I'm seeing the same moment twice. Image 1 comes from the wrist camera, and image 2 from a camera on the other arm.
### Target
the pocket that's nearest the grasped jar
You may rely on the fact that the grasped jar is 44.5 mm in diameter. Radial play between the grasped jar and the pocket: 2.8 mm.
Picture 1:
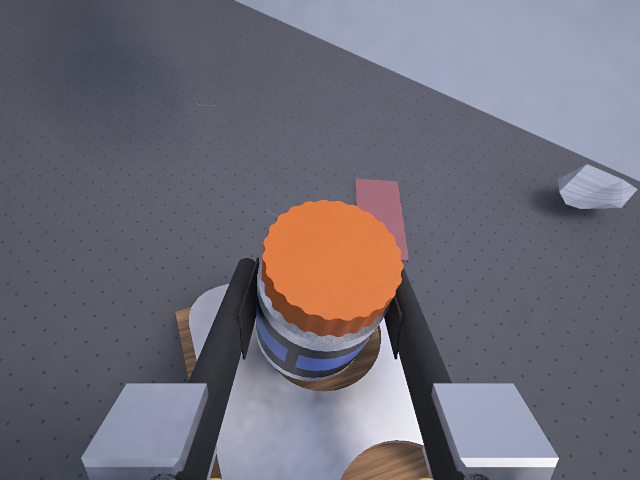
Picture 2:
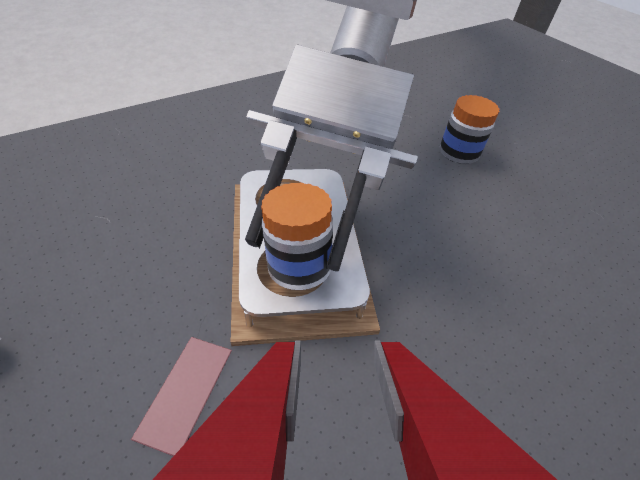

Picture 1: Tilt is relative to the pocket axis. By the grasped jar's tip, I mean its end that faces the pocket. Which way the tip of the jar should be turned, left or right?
It should be turned to the right.
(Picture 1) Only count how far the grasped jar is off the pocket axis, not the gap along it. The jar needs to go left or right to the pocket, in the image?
Right
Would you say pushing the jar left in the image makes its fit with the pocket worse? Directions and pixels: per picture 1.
Yes
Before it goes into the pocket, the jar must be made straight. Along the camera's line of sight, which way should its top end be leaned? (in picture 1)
Away from the camera
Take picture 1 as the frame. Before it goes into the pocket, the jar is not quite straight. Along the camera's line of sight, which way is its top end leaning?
Toward the camera
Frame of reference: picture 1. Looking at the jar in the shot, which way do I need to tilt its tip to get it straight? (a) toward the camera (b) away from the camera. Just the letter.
a
